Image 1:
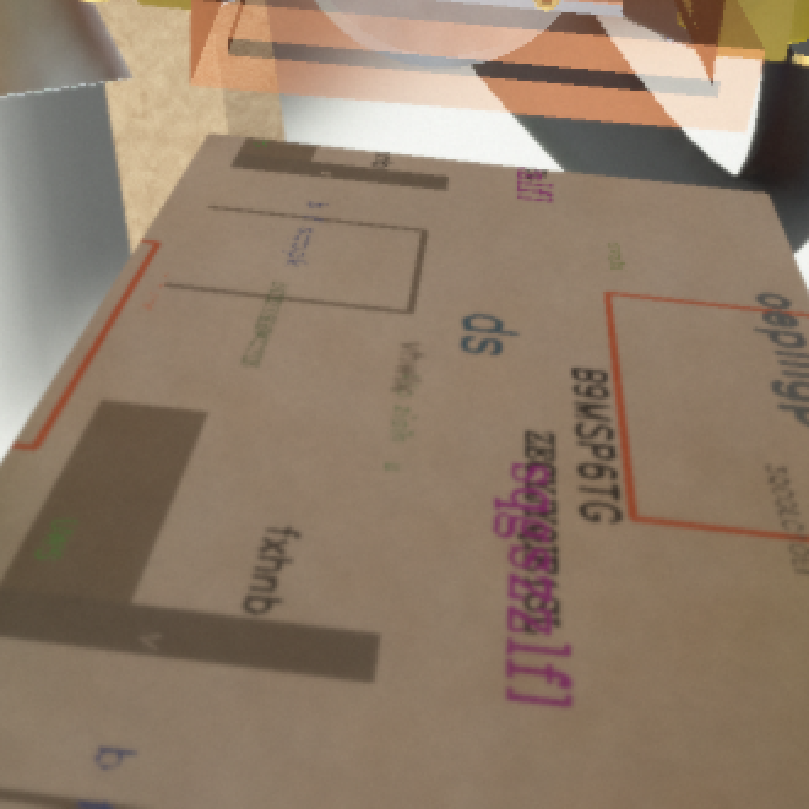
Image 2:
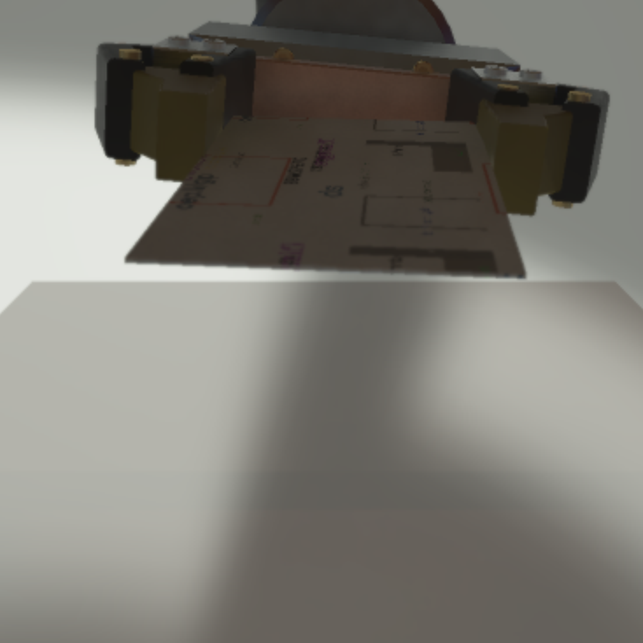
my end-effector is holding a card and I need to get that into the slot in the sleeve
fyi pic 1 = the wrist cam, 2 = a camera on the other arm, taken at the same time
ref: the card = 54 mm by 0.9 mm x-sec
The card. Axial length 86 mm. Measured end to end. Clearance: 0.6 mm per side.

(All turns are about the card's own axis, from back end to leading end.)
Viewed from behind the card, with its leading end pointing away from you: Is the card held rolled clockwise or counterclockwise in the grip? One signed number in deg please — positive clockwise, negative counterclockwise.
+5
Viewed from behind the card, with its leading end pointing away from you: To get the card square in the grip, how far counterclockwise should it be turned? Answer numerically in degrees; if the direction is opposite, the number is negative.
+5
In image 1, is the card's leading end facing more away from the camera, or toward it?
Away
